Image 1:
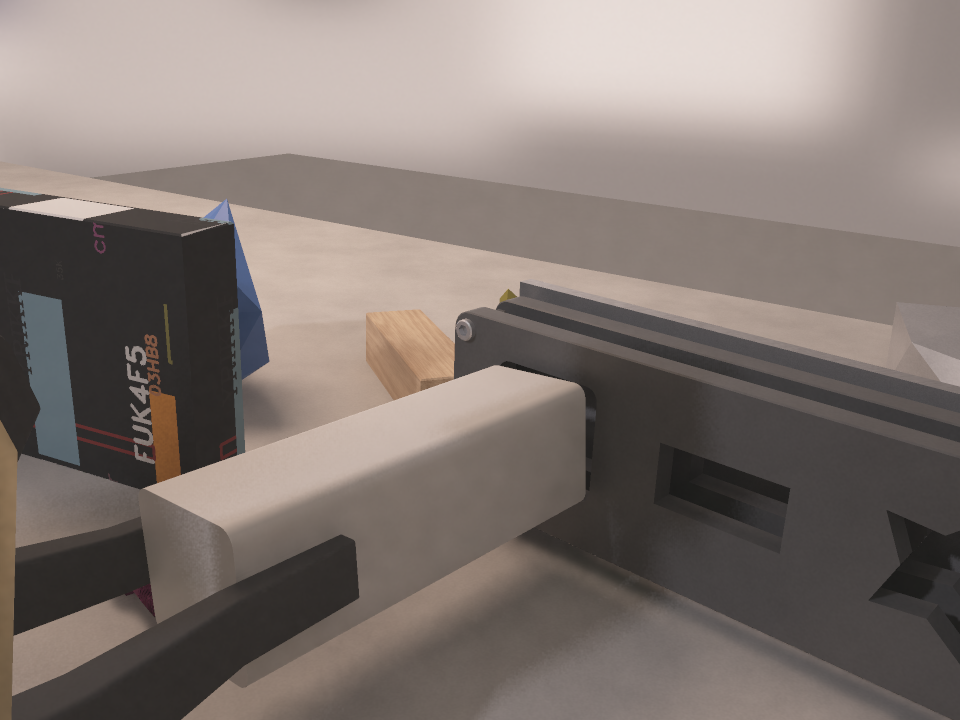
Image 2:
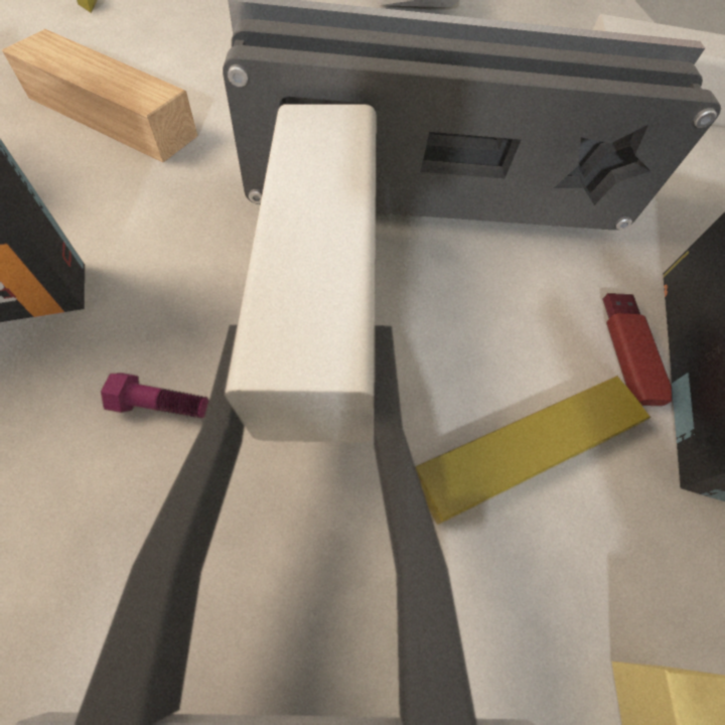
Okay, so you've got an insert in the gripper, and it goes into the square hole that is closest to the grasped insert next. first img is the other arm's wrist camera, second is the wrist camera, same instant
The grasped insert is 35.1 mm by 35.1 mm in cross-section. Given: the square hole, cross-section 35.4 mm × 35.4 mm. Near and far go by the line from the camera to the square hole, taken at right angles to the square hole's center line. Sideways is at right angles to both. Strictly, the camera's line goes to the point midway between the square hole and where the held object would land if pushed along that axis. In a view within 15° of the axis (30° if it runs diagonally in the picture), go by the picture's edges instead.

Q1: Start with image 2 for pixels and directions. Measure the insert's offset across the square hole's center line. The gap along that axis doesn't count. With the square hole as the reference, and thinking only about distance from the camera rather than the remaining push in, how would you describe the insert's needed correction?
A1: Further from the camera

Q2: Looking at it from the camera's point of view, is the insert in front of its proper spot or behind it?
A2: front

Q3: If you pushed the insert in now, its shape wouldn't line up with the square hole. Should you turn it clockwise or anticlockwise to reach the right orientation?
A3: Turn it clockwise.

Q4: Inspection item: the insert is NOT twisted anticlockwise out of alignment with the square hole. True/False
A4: False

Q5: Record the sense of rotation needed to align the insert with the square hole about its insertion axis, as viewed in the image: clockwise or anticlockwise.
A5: clockwise

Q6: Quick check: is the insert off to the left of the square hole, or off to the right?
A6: It's off to the right.
